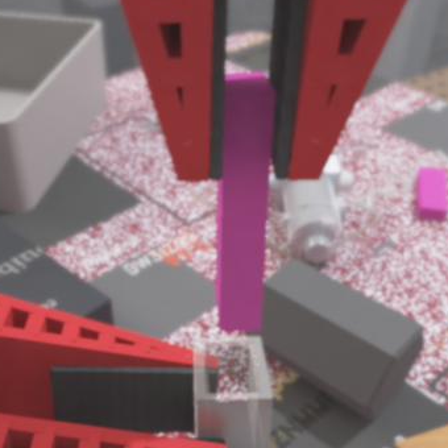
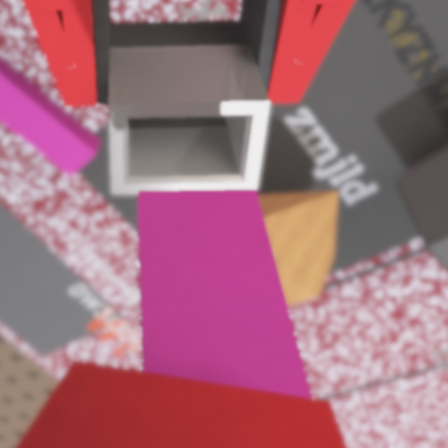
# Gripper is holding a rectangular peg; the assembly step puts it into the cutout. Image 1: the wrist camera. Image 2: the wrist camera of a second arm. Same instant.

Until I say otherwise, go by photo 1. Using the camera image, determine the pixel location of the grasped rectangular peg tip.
(236, 311)
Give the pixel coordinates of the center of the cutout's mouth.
(230, 365)
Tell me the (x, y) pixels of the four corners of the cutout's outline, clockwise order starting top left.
(205, 344), (249, 343), (258, 390), (209, 390)
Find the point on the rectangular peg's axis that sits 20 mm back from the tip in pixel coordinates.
(240, 197)
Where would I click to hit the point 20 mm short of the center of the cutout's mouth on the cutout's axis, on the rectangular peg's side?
(233, 264)
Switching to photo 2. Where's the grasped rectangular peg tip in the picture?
(194, 214)
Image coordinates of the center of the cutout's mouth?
(186, 150)
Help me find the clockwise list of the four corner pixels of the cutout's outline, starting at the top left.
(128, 121), (247, 118), (240, 178), (128, 180)
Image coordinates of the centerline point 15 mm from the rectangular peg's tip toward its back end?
(210, 322)
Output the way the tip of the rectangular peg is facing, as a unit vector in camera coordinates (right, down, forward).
[0.01, -0.65, 0.76]
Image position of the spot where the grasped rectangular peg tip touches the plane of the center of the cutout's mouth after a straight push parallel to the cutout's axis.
(186, 155)
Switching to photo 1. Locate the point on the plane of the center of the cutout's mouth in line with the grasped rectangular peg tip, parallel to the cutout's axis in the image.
(234, 365)
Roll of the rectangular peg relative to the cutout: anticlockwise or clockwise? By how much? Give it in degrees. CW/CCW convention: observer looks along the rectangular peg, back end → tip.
0°
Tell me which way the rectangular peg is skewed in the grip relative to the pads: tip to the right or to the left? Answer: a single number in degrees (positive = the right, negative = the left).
0
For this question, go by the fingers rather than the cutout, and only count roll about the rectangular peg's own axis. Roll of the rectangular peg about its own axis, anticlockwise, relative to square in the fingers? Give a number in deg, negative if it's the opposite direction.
1
